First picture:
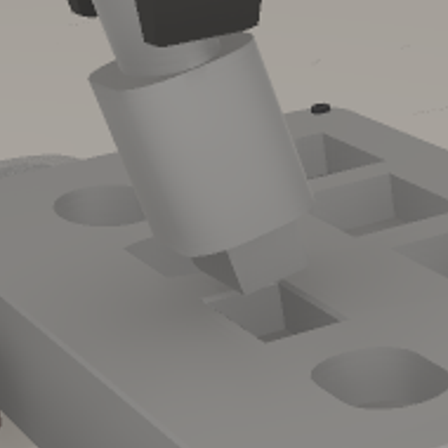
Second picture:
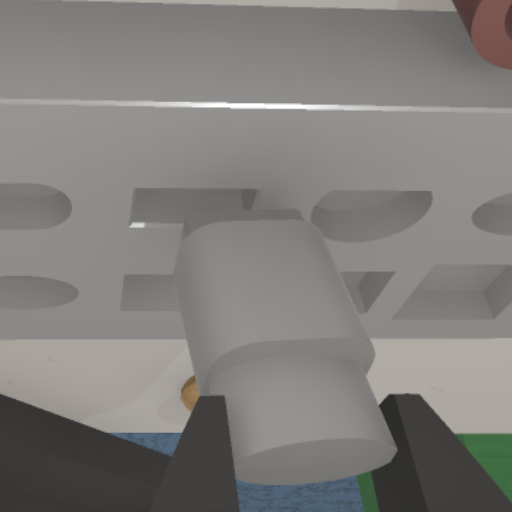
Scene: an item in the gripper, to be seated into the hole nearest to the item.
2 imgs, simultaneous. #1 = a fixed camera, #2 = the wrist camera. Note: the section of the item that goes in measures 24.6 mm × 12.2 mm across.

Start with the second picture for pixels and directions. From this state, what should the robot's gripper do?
Swing the item's rear end 7 degrees left and 9 degrees farther from the camera, pivoting on its leading end. Turn it 2 degrees counterclockwise, as seen from its rear end. Move the item 8.4 mm left and 3.2 mm closer to the camera. Then slide it straight in.

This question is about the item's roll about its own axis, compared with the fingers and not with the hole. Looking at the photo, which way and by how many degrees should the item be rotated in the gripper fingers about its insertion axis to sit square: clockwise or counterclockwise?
counterclockwise, 2°

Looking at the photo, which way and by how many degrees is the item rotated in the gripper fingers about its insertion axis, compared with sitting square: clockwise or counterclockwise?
clockwise, 2°
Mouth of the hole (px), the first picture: [272, 308]
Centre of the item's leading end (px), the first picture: [252, 267]
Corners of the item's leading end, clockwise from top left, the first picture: [198, 269], [259, 241], [309, 266], [245, 296]
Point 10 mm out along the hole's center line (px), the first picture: [263, 250]
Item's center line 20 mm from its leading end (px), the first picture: [208, 155]
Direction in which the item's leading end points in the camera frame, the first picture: [0.28, 0.86, 0.43]
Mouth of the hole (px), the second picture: [193, 209]
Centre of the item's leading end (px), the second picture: [236, 229]
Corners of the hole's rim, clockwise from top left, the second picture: [137, 190], [259, 191], [246, 226], [132, 225]
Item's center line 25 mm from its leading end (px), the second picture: [268, 324]
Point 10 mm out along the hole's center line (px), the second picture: [198, 248]
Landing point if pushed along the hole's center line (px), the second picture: [233, 212]
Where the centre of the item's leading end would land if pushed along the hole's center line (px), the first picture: [256, 293]

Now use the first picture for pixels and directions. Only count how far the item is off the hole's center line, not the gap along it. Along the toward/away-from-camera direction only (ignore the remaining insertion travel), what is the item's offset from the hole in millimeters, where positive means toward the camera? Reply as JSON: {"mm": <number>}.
{"mm": -8.7}

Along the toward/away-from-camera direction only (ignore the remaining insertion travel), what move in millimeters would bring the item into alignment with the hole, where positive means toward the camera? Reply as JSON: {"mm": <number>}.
{"mm": 8.7}
